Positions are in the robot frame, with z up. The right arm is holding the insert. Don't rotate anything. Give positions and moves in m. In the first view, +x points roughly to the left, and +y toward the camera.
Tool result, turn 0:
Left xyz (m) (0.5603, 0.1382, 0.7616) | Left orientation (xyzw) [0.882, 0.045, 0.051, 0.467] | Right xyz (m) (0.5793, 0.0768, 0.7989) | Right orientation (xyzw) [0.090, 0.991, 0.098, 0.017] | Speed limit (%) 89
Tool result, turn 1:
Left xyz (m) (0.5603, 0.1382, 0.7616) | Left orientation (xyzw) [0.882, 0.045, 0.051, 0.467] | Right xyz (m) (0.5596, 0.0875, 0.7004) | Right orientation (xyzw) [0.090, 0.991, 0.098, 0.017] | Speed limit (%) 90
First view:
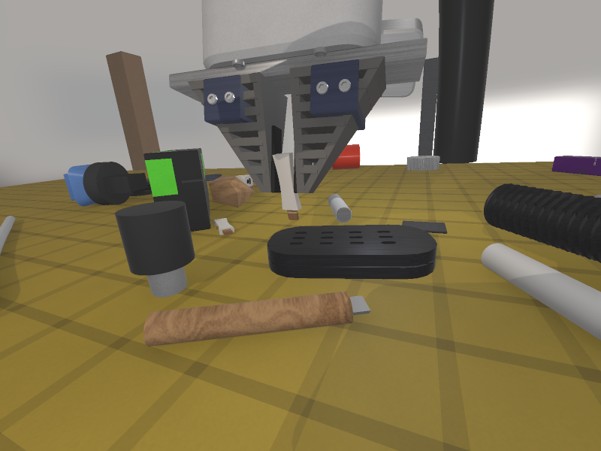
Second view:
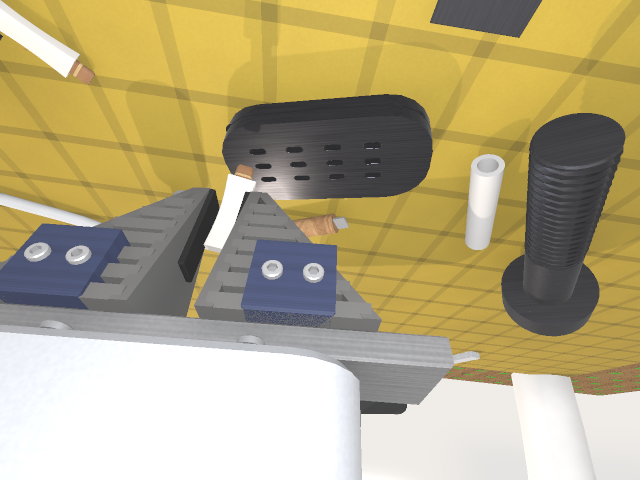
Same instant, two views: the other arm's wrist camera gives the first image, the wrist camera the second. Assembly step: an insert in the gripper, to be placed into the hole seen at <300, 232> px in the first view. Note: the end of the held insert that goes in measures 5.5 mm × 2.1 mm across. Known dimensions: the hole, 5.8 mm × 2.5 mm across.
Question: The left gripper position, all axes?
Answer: (0.5603, 0.1382, 0.7616)

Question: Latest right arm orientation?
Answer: [0.090, 0.991, 0.098, 0.017]

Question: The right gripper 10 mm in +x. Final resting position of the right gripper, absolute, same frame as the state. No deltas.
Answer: (0.5696, 0.0875, 0.7004)

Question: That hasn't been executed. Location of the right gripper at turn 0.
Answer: (0.5793, 0.0768, 0.7989)
